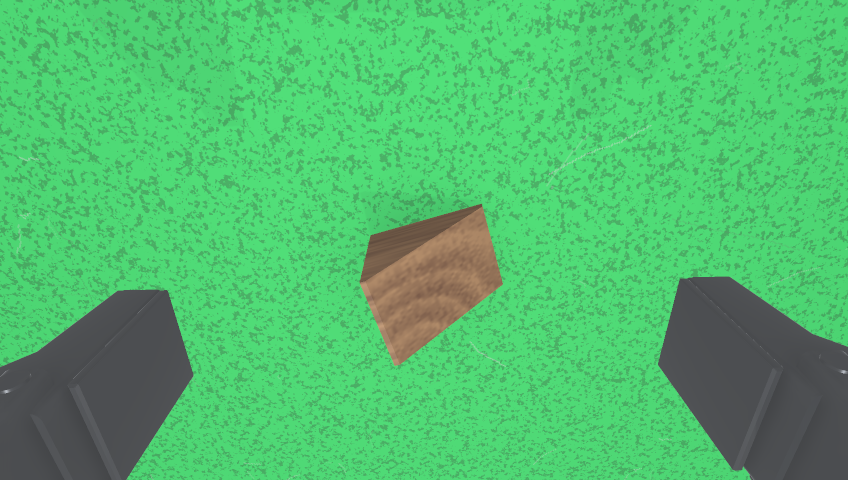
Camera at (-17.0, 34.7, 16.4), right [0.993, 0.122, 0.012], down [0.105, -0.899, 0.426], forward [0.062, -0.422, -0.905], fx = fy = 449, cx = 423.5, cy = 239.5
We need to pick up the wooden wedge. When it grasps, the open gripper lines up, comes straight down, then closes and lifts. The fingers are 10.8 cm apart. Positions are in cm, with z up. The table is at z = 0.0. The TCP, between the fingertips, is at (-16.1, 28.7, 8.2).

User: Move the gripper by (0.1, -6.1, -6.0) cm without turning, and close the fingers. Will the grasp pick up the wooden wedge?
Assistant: No.

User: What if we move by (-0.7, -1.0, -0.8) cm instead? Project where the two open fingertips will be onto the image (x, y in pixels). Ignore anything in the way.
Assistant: (172, 343) and (609, 333)

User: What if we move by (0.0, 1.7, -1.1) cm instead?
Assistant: (197, 243) and (669, 232)

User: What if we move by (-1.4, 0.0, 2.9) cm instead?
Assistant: (12, 435) and (675, 419)

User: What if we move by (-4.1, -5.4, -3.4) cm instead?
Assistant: (122, 391) and (444, 384)

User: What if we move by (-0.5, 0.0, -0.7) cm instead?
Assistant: (173, 314) and (631, 303)

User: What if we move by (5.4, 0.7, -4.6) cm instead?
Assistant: (424, 242) and (765, 234)

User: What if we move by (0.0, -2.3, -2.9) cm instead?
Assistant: (236, 335) and (592, 327)

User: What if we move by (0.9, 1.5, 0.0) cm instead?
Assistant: (220, 282) and (733, 270)
